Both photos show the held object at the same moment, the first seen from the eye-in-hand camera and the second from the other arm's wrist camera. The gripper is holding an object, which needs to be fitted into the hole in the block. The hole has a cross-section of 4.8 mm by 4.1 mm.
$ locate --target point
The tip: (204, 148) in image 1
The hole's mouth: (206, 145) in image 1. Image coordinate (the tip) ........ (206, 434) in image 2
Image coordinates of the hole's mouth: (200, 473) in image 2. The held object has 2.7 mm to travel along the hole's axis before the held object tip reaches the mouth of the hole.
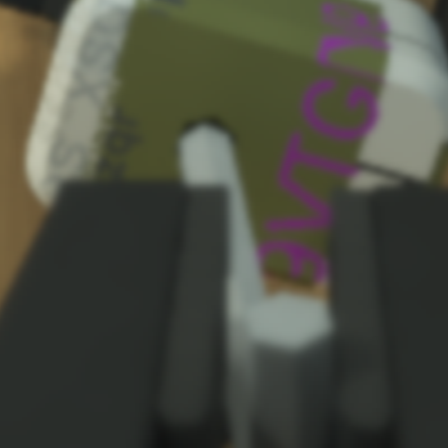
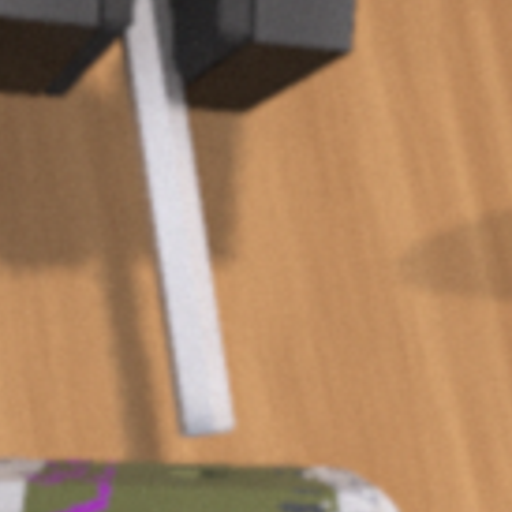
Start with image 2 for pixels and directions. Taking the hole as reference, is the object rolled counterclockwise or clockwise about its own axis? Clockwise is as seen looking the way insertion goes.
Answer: Counterclockwise
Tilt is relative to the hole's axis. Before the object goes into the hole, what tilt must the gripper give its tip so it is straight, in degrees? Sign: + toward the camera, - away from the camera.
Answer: -2°
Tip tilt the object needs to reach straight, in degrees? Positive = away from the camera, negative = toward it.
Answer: +2°
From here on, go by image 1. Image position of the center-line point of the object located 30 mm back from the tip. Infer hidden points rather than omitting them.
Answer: (261, 429)
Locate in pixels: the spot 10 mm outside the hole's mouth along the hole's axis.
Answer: (198, 208)
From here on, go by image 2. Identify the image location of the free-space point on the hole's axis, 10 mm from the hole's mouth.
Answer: (203, 327)
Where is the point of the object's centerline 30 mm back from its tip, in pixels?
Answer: (142, 10)
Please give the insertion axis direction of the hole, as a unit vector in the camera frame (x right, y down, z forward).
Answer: [-0.03, 0.99, -0.10]
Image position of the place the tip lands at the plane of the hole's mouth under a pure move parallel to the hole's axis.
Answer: (205, 475)
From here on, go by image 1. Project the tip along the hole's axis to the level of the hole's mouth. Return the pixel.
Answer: (206, 132)
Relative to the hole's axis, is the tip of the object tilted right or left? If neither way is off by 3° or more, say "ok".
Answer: Left
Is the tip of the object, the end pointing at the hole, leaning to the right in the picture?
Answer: No
